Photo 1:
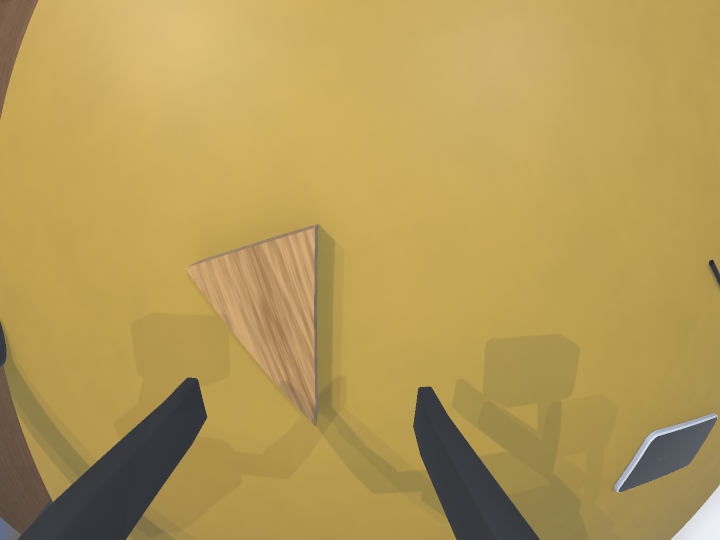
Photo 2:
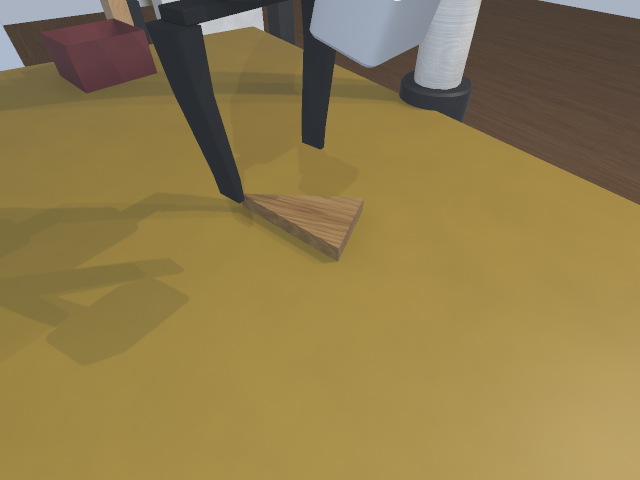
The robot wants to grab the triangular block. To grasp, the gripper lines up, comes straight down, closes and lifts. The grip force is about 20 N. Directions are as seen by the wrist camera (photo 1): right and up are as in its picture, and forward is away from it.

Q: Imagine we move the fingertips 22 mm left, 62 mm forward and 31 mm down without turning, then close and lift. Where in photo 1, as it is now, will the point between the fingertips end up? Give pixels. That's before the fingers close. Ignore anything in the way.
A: (284, 412)

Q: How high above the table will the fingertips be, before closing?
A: 6 mm

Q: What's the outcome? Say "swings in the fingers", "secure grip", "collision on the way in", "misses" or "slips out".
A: secure grip

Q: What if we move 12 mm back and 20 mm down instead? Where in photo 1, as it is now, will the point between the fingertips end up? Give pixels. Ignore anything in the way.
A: (302, 475)
